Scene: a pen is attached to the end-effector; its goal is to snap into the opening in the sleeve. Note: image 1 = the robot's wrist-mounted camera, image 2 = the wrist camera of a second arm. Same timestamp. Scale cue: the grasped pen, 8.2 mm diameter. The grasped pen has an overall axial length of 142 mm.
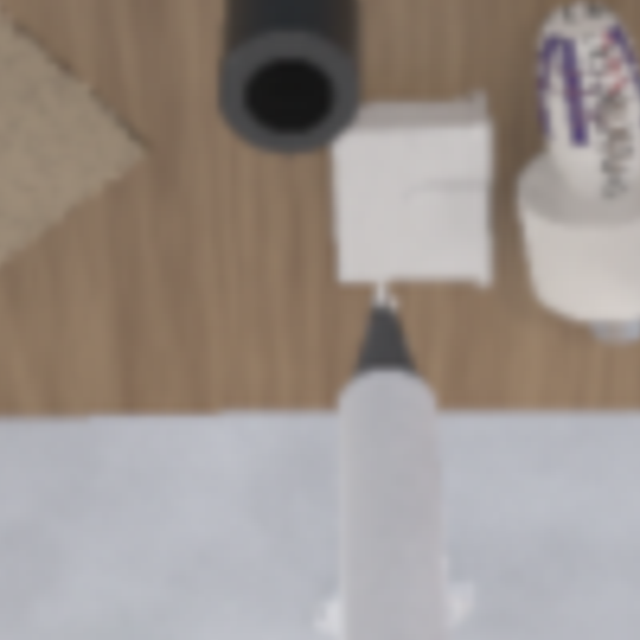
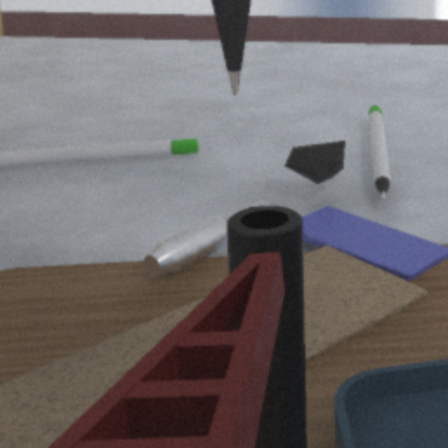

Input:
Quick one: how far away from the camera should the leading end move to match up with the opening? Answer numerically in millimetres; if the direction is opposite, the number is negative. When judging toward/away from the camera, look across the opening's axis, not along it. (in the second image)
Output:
8
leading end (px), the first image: (382, 286)
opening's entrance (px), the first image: (289, 96)
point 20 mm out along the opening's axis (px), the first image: (286, 204)
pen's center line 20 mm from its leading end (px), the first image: (388, 426)
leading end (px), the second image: (235, 94)
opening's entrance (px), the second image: (264, 219)
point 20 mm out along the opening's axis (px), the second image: (261, 120)
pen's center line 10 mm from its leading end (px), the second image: (233, 38)
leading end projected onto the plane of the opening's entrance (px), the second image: (241, 239)
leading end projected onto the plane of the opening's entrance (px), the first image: (376, 130)
